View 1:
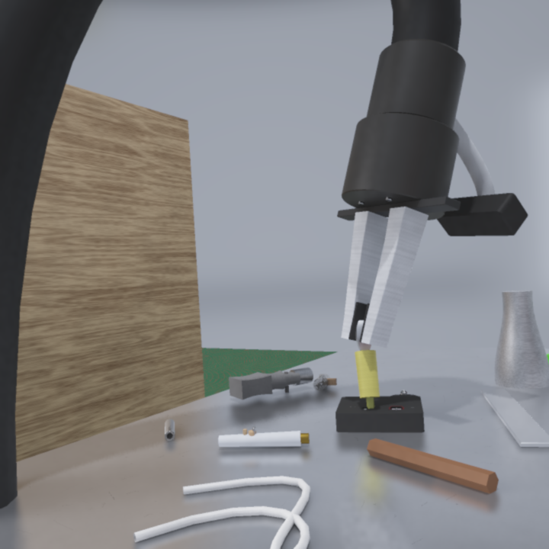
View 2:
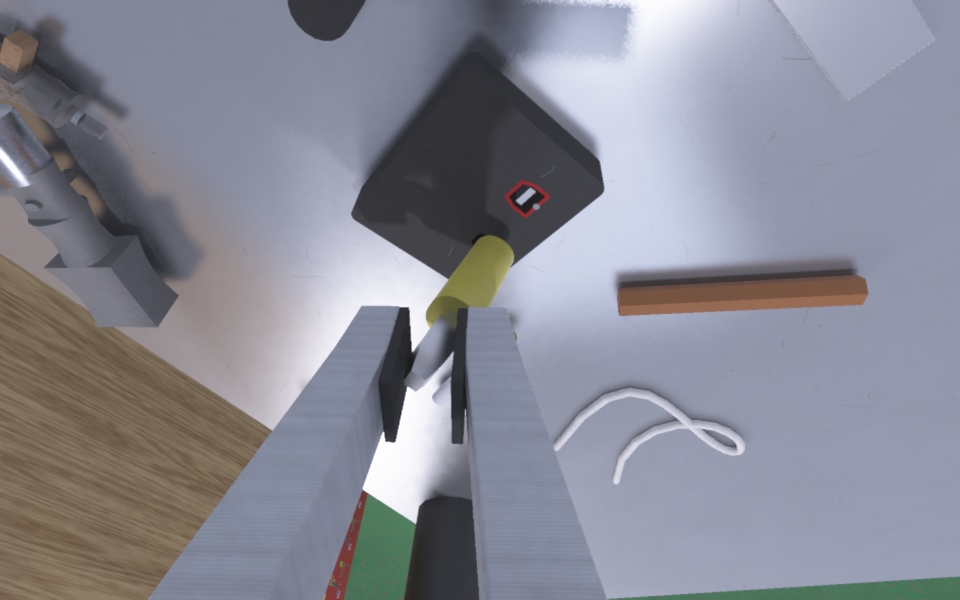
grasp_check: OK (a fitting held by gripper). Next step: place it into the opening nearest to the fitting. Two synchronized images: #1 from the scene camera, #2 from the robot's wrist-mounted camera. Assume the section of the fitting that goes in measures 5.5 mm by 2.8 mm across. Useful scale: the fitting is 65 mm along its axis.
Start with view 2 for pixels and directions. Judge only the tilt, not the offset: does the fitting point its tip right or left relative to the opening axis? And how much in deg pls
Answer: Right, 15.9°
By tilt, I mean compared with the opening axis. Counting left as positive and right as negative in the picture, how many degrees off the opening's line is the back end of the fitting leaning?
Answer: 15.9°
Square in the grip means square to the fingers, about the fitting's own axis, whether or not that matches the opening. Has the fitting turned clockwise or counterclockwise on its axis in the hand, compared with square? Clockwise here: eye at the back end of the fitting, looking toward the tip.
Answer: Clockwise
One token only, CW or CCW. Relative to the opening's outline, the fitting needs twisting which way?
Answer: CW
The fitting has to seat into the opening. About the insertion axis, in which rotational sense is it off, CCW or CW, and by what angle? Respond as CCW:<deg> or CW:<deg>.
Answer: CCW:11.4
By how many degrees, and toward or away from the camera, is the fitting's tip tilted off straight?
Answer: 7.6 degrees, away from the camera.
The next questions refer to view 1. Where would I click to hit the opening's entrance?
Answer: [365, 408]
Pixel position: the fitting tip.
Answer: [371, 408]
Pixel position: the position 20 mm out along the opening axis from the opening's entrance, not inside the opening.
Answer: [364, 380]
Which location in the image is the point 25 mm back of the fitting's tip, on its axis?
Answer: [367, 373]
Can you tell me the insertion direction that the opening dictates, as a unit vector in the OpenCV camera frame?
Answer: [0.06, 1.00, 0.00]
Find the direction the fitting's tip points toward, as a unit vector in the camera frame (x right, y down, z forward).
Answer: [0.05, 0.95, -0.30]
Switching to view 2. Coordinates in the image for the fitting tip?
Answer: [499, 243]
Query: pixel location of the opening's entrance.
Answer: [479, 239]
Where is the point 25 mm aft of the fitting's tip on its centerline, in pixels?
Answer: [473, 286]
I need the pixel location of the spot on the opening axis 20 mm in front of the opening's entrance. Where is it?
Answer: [474, 282]
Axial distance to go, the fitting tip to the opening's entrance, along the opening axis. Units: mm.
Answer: 1.0 mm
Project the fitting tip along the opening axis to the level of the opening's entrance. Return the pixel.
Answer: [500, 241]
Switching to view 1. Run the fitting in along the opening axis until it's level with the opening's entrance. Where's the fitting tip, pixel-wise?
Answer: [371, 409]
